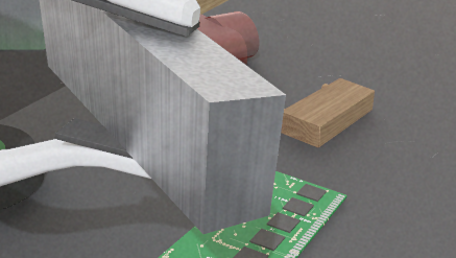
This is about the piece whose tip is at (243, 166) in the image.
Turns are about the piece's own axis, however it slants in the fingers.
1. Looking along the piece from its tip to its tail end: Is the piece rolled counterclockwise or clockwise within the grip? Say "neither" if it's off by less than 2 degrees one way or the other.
Counterclockwise
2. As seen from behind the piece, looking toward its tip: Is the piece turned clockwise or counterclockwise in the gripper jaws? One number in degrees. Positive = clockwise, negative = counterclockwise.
+6
